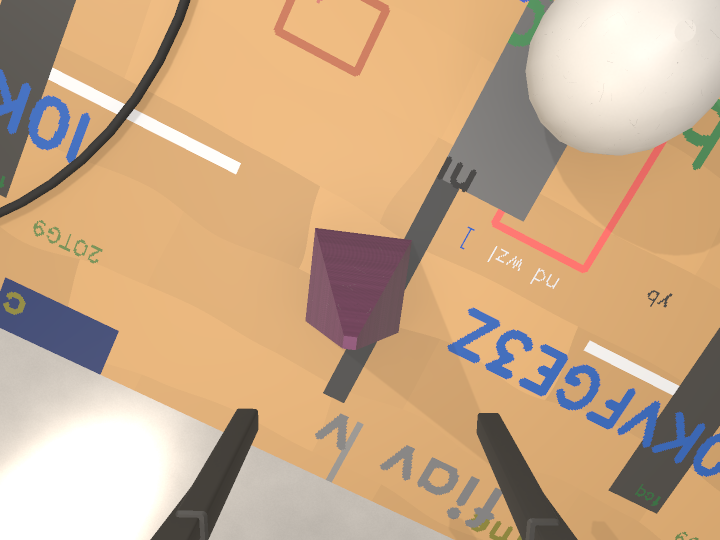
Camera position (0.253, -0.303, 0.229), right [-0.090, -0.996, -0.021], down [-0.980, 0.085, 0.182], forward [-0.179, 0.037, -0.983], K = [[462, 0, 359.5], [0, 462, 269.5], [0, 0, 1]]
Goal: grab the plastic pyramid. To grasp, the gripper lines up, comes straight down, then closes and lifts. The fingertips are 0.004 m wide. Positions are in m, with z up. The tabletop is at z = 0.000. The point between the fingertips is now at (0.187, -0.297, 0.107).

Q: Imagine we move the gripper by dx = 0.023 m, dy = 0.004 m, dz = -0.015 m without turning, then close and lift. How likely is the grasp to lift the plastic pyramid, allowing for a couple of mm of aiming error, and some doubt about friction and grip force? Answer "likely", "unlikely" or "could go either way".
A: unlikely

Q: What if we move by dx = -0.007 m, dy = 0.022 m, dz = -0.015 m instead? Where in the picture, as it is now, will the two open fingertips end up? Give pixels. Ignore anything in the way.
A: (206, 421) and (398, 424)

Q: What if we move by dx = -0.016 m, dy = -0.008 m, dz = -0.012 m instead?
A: (300, 444) and (496, 447)

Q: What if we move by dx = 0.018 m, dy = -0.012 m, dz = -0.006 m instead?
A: (296, 348) and (510, 351)

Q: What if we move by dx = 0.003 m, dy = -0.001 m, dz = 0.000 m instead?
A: (261, 408) and (480, 412)
